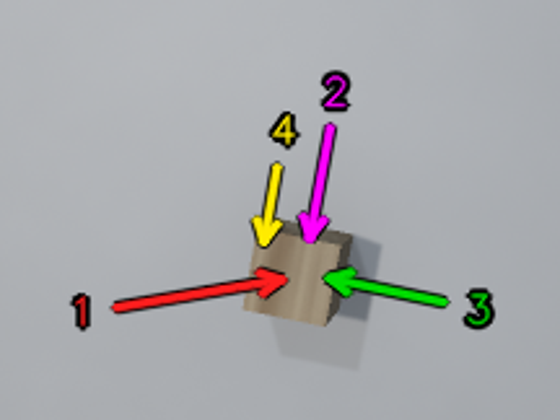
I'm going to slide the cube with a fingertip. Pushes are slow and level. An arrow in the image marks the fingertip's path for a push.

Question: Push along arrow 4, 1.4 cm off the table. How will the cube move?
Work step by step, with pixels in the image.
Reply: The push goes from (277, 167) to (263, 242).
In the image, it goes mostly down.
The center of mass is at (300, 270).
The push's line passes left of the center of mass.
Pushing down, left of the center of mass, turns it counterclockwise.
Answer: It slides, and turns counterclockwise by about 30° (seen from above).
